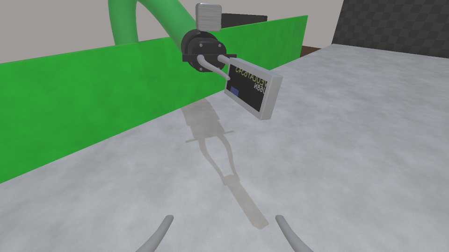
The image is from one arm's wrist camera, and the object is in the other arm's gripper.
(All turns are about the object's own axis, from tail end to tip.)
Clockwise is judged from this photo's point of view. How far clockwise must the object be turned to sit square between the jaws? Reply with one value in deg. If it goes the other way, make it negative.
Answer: -6.1

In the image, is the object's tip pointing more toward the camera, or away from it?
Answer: toward
